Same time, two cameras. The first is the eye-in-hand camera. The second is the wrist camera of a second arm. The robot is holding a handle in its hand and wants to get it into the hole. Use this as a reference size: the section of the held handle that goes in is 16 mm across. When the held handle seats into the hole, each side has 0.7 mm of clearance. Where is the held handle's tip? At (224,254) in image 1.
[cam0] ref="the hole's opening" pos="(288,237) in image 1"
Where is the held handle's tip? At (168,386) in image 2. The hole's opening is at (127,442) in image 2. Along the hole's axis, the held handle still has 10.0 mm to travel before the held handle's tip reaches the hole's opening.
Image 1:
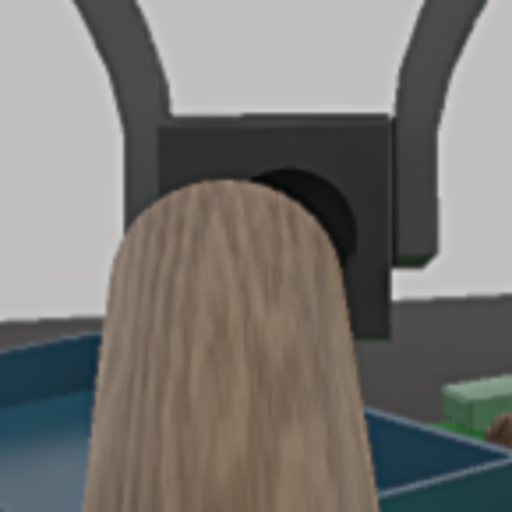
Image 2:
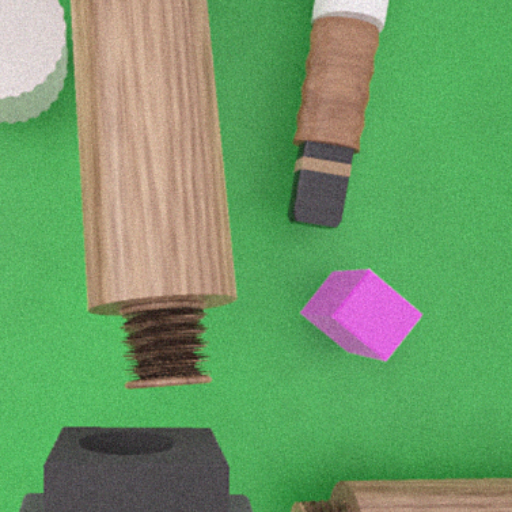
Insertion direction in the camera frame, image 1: [0.06, -0.14, 0.99]
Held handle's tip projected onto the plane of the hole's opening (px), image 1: (231,243)
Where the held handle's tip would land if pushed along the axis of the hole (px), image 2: (167,441)
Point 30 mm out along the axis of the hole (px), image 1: (276,273)
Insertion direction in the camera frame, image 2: [-0.01, 0.99, 0.13]
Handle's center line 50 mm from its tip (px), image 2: (146,107)
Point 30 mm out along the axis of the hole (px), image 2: (128,271)
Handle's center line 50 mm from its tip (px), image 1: (228,417)

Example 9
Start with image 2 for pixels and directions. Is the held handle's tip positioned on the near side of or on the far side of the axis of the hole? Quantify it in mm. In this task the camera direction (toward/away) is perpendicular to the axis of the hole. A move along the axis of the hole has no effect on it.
Far side, 1 mm

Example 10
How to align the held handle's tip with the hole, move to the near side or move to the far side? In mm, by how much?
Near side, 1 mm
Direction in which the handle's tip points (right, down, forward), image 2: [0.08, 1.00, -0.04]
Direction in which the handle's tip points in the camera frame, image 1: [-0.03, -0.30, 0.95]

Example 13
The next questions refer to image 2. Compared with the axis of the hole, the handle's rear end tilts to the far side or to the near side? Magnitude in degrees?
Far side, 9°

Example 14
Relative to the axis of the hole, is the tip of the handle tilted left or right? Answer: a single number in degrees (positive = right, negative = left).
5

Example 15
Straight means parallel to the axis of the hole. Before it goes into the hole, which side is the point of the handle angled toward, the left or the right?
It's angled toward the right.
